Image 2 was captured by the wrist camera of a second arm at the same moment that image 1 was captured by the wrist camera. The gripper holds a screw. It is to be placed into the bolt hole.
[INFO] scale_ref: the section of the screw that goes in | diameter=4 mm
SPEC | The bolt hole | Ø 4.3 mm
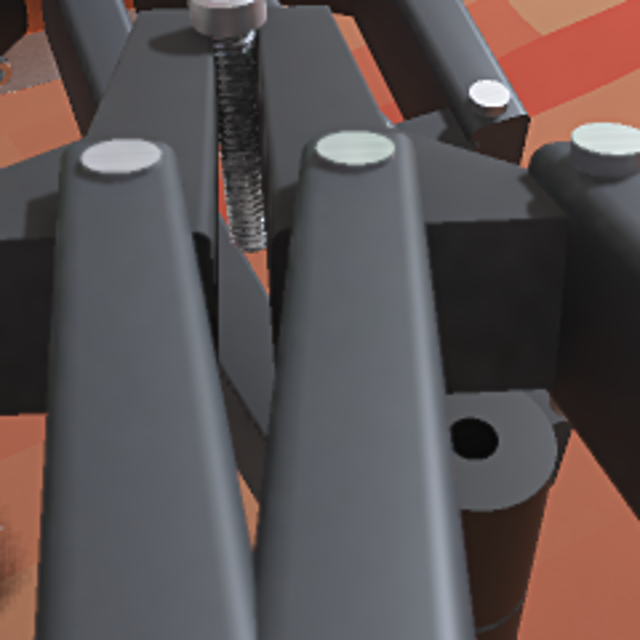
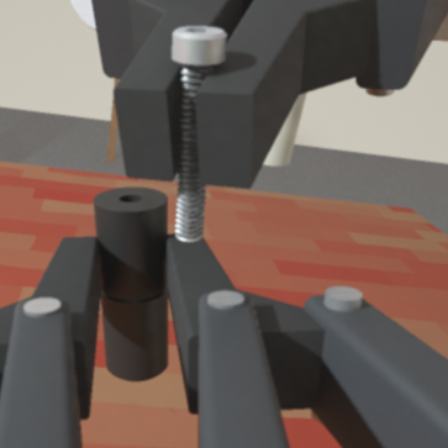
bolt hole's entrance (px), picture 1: [472, 438]
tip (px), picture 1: [251, 240]
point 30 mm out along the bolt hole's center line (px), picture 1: [514, 154]
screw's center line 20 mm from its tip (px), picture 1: [232, 53]
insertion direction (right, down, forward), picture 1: [-0.01, 0.78, 0.62]
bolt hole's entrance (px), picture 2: [130, 198]
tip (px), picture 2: [189, 236]
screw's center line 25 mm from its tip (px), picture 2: [199, 43]
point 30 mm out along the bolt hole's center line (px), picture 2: [122, 12]
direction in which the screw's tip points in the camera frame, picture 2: [-0.02, 0.81, 0.59]
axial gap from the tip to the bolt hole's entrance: 3.2 mm
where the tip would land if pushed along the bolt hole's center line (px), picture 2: [189, 257]
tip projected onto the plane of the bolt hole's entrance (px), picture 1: [251, 265]

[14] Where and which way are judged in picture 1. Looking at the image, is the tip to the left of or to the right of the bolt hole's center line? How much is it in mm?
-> left, 19.9 mm

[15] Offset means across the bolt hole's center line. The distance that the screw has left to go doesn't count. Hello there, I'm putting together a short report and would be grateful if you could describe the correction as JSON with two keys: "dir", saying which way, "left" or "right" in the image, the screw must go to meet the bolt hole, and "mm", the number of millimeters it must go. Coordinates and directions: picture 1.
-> {"dir": "right", "mm": 19.9}

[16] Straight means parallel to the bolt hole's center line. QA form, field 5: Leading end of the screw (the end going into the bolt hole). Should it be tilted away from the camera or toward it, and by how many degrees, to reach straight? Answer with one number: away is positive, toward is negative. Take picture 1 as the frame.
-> 3.7°

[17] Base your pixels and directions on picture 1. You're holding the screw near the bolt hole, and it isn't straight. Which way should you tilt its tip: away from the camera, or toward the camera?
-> away

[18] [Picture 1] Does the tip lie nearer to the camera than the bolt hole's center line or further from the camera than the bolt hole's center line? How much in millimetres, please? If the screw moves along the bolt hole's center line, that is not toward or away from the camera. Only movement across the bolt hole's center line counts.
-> further, 18.5 mm

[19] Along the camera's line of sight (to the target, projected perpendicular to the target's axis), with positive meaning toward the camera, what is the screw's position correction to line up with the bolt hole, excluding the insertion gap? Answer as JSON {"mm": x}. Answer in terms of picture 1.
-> {"mm": 18.5}

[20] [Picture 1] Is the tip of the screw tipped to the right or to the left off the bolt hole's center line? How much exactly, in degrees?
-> right, 3.7°

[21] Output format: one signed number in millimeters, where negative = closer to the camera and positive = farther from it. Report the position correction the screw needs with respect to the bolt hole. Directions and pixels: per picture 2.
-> 25.5

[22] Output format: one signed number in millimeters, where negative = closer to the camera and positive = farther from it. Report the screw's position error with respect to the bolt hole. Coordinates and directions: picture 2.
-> -25.5
